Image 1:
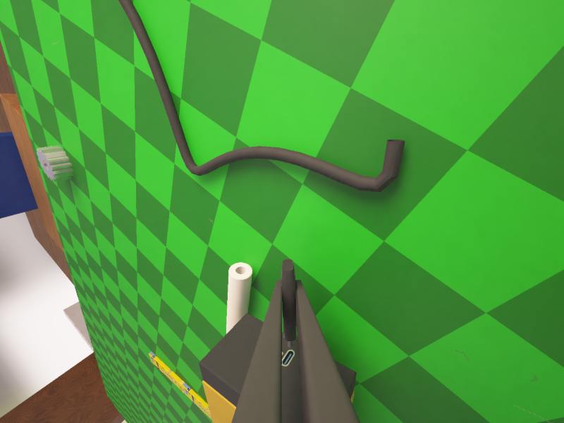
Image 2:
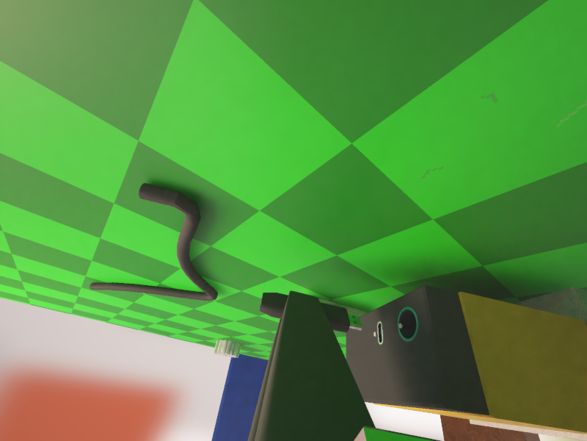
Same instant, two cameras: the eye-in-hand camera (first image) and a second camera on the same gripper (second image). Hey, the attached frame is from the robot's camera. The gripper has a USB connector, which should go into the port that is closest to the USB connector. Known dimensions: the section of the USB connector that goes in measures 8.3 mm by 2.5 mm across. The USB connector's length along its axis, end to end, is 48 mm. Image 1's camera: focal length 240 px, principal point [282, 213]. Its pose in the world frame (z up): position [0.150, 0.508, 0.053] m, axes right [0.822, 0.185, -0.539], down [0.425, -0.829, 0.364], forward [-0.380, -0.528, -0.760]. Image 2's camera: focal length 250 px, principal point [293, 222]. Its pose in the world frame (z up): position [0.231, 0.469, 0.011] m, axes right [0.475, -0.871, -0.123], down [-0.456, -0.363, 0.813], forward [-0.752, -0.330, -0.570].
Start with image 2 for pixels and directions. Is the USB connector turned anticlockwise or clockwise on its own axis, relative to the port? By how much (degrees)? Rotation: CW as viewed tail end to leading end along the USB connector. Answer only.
anticlockwise, 33 deg
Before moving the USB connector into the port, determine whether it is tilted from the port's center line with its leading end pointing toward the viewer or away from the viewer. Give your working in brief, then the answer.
Leading end at [359, 323]
30 mm back along its center line: [299, 309]
If it were straight, that would be at [300, 311]
The difference has a component of 0.6 px away from the viewer
At about 0.5 px/mm, that's 0.6 / 0.5 = 1.2 mm
Its tail end leans asin(1.2 / 30) = 2° that way, so its leading end points toward the viewer
Answer: toward
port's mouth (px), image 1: [288, 357]
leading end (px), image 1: [290, 341]
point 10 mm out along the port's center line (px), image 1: [287, 345]
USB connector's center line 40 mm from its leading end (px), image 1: [288, 279]
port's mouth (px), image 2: [380, 332]
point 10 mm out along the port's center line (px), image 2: [360, 328]
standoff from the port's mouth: 10.4 mm
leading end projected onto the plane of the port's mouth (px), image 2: [379, 327]
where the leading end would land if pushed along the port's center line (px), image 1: [290, 353]
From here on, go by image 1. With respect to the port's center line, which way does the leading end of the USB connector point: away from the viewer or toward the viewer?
toward
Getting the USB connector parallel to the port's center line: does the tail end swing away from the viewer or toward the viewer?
toward
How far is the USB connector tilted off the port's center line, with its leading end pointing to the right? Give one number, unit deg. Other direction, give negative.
1
